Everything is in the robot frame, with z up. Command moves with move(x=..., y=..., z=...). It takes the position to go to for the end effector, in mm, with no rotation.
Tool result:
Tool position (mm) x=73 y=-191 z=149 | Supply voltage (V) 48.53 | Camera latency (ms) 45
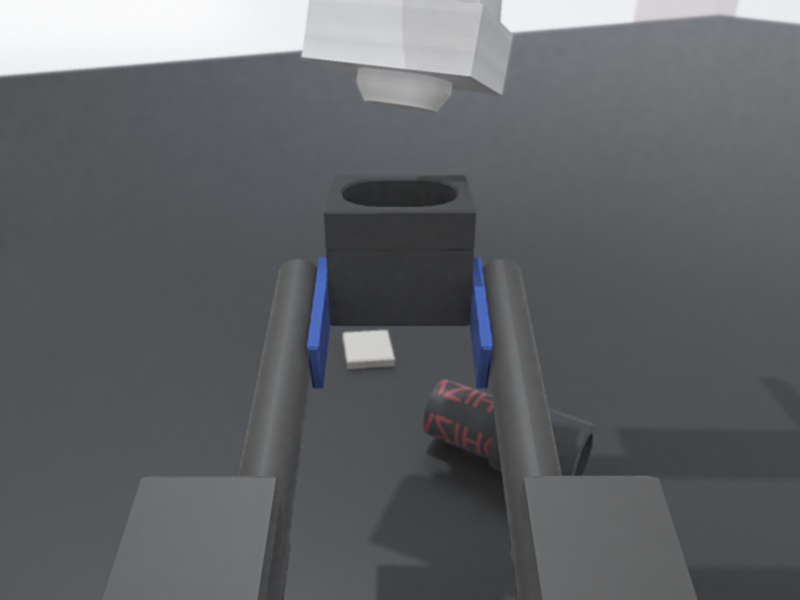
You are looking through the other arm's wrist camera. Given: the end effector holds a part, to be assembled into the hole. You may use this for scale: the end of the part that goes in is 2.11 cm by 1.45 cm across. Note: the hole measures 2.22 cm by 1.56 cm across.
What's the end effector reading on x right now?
73 mm
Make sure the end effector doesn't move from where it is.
move(x=73, y=-191, z=149)
